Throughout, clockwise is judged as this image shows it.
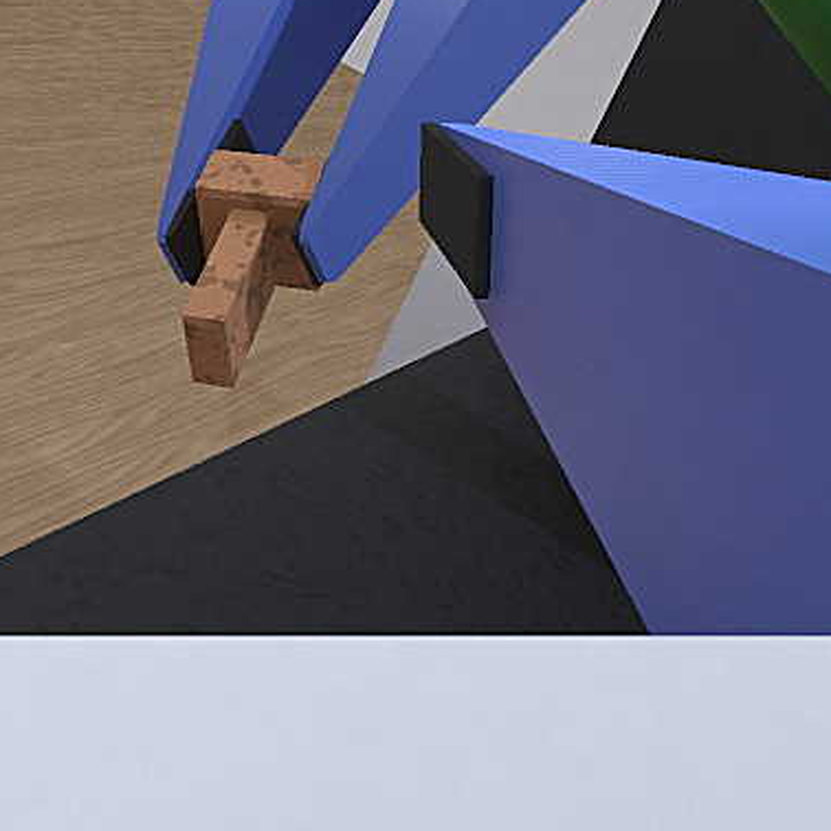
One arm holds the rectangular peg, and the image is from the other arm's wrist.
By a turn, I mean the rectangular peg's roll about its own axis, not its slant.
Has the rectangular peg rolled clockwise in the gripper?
yes
